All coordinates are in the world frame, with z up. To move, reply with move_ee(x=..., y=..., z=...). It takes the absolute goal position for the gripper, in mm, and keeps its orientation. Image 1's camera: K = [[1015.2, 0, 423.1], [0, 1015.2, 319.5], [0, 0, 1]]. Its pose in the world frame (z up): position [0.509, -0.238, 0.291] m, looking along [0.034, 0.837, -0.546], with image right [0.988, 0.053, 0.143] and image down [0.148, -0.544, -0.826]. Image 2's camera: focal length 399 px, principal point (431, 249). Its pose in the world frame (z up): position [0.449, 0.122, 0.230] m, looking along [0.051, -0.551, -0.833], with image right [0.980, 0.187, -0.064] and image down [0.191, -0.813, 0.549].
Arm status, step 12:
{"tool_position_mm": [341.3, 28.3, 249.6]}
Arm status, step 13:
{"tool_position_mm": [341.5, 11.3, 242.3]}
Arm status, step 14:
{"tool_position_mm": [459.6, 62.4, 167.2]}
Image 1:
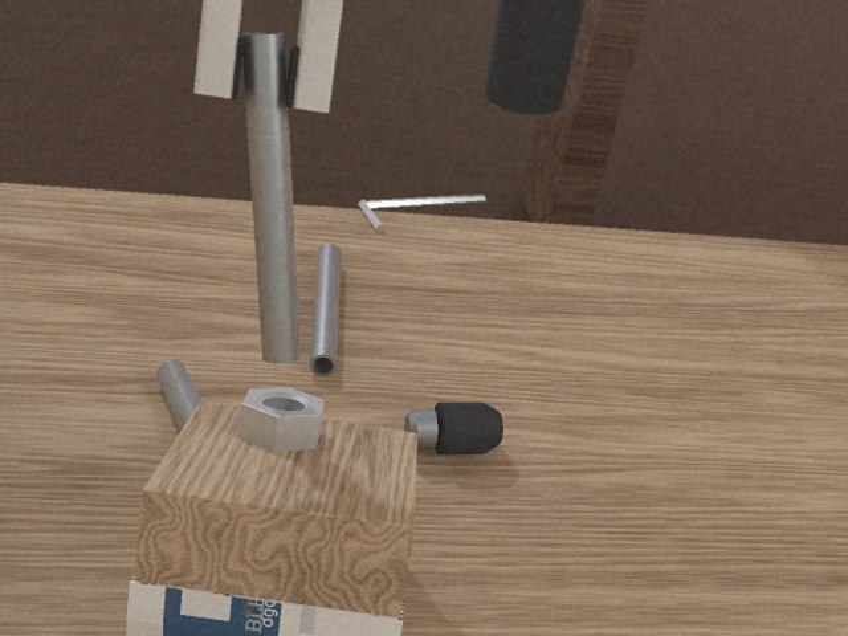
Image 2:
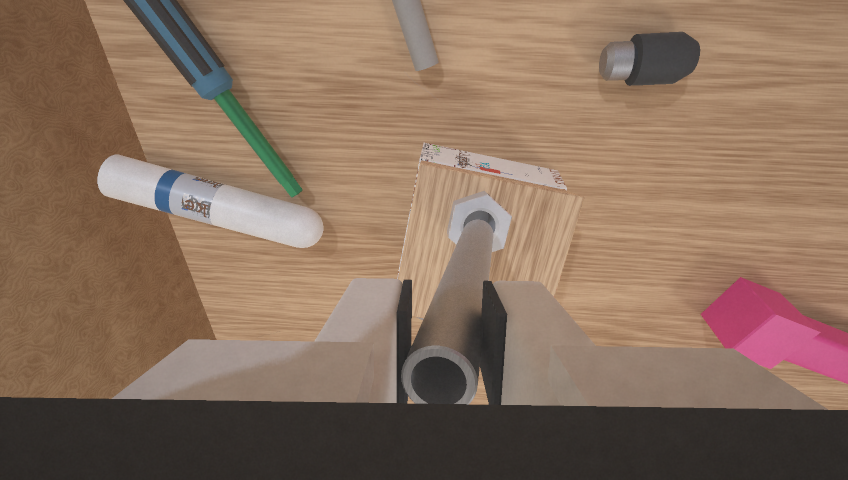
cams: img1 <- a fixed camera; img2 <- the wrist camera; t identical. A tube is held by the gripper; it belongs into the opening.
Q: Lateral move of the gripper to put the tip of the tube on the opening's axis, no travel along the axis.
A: move_ee(x=462.2, y=62.9, z=167.0)
